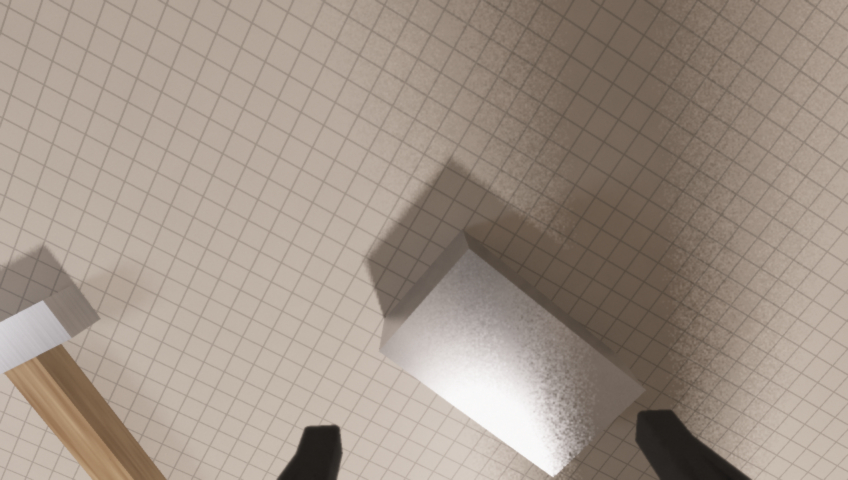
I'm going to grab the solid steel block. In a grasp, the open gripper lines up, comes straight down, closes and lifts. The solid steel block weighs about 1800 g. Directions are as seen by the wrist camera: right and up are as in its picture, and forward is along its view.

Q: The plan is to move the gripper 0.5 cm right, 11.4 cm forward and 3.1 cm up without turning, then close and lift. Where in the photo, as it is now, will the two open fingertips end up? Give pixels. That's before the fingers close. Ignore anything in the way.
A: (394, 269) and (537, 262)

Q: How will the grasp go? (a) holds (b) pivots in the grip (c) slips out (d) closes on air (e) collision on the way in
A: c
